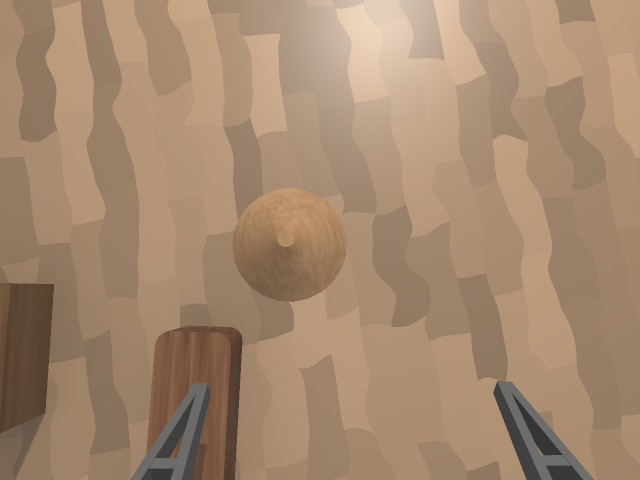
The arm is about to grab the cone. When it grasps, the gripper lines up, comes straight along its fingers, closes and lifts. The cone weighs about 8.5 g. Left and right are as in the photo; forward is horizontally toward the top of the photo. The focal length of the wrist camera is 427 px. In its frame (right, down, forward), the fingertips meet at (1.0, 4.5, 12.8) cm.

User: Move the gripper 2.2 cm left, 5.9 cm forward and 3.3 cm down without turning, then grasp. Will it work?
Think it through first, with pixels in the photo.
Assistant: Open fingertips: (180, 214) and (398, 213)
Their height above the table: 1.3 cm
Way in: clear.
The fingers overlap it by 1.1 cm from their tips.
They meet a corner or a slope.
That's too steep for friction to hold.
Answer: No.

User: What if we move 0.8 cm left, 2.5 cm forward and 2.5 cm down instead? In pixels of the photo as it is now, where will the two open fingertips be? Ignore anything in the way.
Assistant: (208, 301) and (442, 300)
